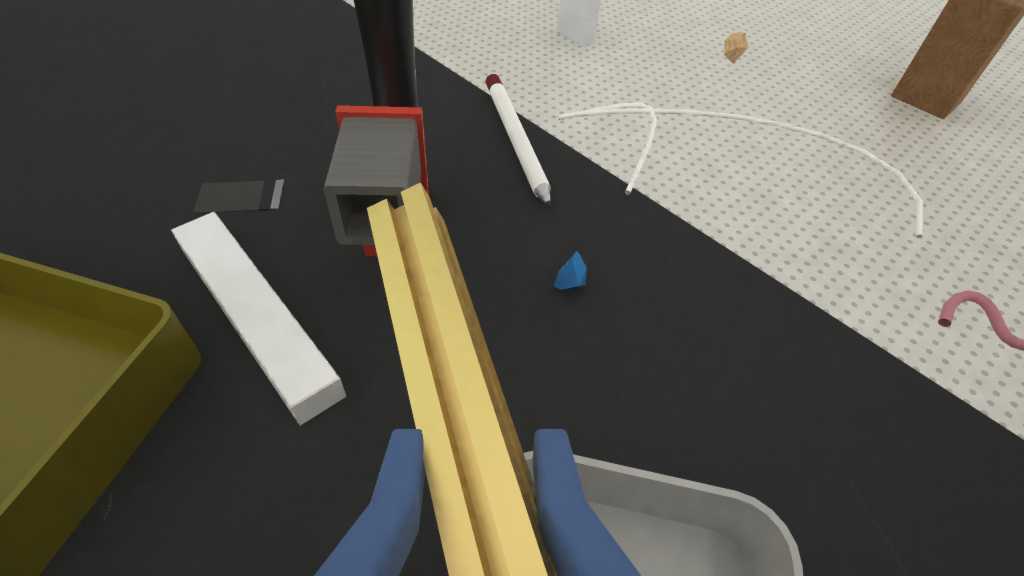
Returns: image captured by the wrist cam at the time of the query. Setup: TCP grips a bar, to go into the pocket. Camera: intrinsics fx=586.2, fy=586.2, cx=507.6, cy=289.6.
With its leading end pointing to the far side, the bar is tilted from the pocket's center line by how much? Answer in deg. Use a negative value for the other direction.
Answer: 4
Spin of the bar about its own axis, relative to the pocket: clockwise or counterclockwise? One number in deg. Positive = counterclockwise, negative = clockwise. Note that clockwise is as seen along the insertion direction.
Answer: 21
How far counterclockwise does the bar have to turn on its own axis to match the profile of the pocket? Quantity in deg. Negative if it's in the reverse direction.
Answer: -21
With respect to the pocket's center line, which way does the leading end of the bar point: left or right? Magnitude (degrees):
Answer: 15° left
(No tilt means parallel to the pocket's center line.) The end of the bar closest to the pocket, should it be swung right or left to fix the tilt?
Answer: It should be swung right.
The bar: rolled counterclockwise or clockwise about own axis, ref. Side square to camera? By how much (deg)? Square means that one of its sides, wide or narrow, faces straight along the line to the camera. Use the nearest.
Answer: 14° counterclockwise
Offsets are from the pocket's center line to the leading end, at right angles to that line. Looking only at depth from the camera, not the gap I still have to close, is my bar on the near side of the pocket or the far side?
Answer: It's on the near side.
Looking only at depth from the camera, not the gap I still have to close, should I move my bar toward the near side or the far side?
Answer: Toward the far side.
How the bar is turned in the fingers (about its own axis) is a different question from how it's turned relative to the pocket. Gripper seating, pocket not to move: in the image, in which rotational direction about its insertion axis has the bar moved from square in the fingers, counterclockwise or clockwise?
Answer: Counterclockwise
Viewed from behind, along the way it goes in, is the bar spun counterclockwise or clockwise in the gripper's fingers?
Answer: counterclockwise
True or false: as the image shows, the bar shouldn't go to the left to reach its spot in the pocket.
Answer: False
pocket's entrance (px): (370, 217)
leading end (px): (406, 214)
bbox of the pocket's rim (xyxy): [335, 194, 402, 238]
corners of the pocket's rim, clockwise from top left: (335, 194), (396, 195), (402, 238), (346, 237)
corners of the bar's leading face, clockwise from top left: (366, 208), (420, 182), (444, 220), (394, 243)
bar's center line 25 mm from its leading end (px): (421, 265)
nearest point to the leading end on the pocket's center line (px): (369, 224)
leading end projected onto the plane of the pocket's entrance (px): (407, 207)
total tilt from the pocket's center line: 16°
